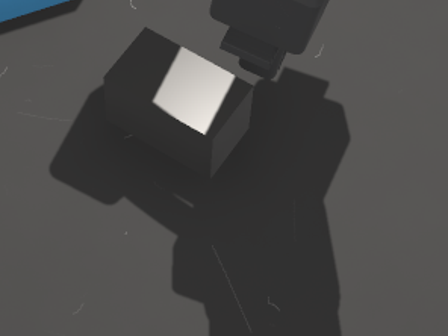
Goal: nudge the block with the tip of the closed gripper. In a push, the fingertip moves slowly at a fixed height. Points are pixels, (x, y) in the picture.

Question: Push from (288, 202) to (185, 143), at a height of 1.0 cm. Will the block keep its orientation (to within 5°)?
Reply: No

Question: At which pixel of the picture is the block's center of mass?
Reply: (177, 103)

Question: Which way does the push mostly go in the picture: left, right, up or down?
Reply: left
